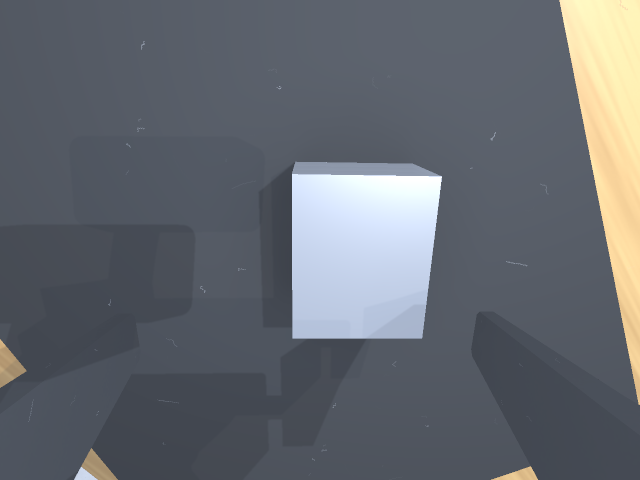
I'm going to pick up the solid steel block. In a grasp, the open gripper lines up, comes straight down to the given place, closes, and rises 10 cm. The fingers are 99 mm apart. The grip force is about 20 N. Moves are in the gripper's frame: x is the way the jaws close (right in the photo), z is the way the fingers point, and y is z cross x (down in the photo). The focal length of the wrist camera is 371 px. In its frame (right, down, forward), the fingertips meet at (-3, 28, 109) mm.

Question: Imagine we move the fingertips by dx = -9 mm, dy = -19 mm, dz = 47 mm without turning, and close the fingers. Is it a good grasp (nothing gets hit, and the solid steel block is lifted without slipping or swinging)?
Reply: No.

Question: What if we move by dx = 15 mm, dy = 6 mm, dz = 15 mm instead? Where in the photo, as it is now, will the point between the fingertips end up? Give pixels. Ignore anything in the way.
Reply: (351, 323)

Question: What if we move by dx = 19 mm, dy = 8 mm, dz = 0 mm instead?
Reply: (369, 354)

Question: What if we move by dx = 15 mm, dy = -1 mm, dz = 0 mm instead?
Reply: (359, 328)

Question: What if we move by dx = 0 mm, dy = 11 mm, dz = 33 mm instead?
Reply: (308, 312)

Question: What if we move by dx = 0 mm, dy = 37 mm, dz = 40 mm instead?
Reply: (308, 357)

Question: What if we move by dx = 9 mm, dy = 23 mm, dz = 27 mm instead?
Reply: (330, 346)
